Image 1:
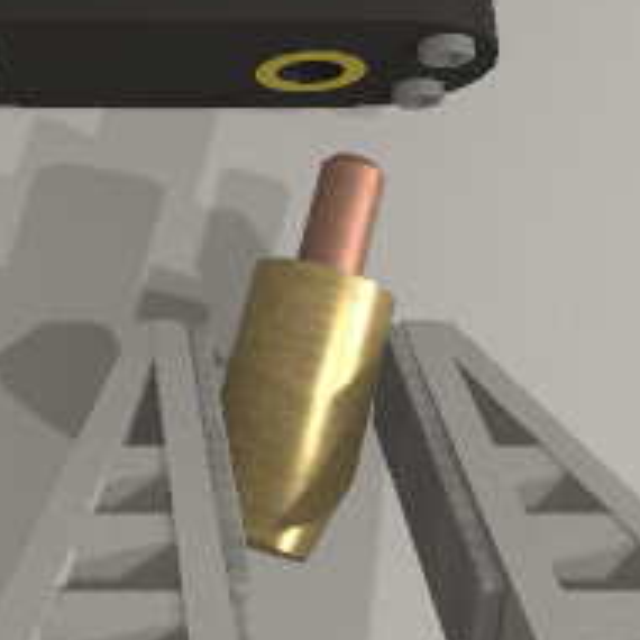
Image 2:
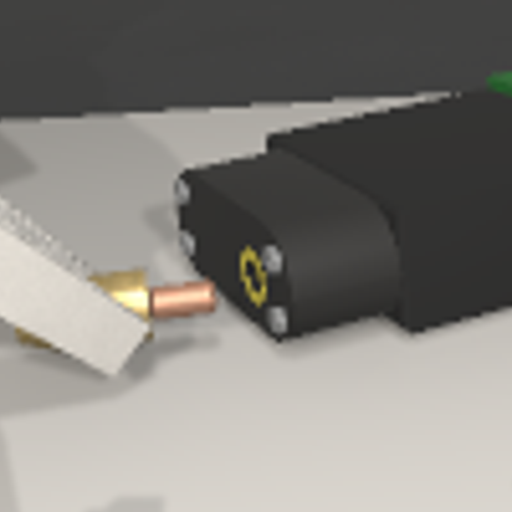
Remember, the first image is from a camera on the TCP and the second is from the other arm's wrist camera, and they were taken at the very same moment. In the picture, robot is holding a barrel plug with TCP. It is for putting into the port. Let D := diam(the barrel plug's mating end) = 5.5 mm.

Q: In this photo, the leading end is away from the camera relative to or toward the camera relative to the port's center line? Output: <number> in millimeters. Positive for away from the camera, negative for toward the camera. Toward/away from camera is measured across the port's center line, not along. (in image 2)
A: -3.0

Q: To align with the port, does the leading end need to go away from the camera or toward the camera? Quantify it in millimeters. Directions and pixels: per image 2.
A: 3.0 mm away

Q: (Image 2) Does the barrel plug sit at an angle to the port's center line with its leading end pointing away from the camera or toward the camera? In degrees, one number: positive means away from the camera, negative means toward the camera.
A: -17

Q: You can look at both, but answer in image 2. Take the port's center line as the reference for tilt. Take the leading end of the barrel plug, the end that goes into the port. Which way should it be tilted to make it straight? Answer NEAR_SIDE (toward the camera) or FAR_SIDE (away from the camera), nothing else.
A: FAR_SIDE

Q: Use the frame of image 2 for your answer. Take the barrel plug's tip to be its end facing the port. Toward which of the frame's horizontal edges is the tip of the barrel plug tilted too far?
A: Toward the bottom edge
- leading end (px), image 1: (355, 162)
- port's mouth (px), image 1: (310, 71)
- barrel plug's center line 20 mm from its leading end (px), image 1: (297, 390)
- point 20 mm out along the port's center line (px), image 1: (326, 299)
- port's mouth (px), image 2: (253, 276)
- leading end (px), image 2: (215, 295)
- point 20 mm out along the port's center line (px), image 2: (140, 304)
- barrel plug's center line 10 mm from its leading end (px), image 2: (154, 303)
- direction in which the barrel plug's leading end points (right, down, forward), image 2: [0.99, -0.12, 0.04]
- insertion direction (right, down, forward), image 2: [0.92, -0.20, 0.33]
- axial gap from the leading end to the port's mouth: 8.2 mm
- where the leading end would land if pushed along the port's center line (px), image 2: (261, 284)
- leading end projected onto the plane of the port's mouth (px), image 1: (348, 72)
